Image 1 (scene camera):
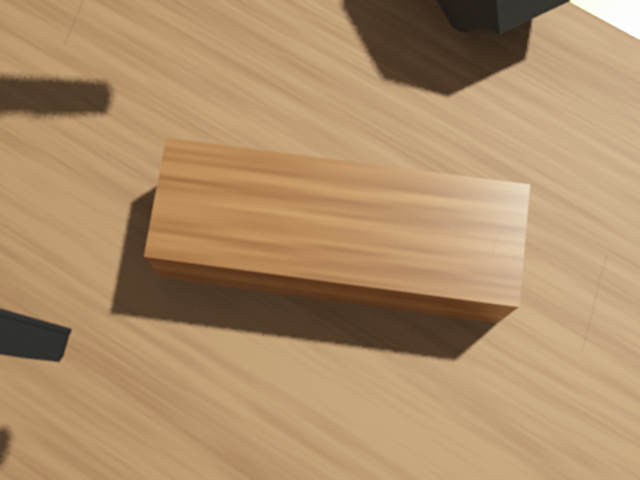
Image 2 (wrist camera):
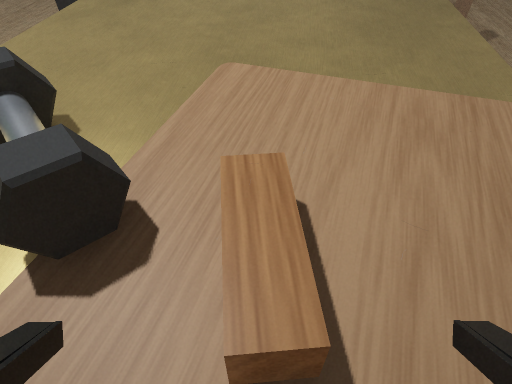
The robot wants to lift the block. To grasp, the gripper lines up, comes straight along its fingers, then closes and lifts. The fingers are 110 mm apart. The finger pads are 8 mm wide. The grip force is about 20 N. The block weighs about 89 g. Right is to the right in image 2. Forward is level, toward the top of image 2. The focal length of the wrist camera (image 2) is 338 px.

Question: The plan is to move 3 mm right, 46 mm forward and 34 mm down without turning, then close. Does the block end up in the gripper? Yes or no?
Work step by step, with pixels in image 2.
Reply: Open fingertips: (141, 264) and (385, 263)
Their height above the table: 30 mm
Way in: clear.
The fingers overlap it by 11 mm from their tips.
Width at the pads: 38 mm
Once gripped, the pads press on it about 5° from head-on.
Weight: about 89 g
Center of mass: (261, 248)
The pads can hold that.
Answer: Yes
